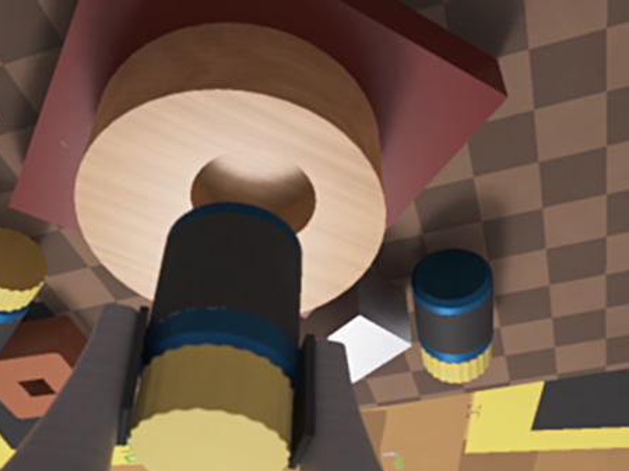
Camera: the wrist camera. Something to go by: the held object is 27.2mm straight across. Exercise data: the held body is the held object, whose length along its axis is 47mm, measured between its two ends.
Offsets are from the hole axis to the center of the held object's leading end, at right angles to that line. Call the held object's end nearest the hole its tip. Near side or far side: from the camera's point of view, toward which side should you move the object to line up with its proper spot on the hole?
Far side
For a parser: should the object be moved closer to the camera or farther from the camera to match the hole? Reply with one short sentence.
It should be moved farther from the camera.
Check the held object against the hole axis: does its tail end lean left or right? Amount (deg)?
1° left
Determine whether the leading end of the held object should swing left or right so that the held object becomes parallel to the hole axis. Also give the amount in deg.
1° left
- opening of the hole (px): (253, 201)
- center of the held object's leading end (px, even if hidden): (235, 246)
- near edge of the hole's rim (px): (258, 150)
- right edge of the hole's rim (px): (315, 207)
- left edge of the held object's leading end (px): (177, 240)
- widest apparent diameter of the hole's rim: 126 px
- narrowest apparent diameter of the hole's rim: 96 px
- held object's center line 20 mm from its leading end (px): (225, 324)
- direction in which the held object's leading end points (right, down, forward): [0.04, -0.78, 0.62]
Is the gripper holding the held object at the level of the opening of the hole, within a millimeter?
no
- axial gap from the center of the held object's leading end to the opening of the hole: 33.5 mm
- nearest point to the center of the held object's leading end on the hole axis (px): (245, 304)
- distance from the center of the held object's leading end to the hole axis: 17.7 mm
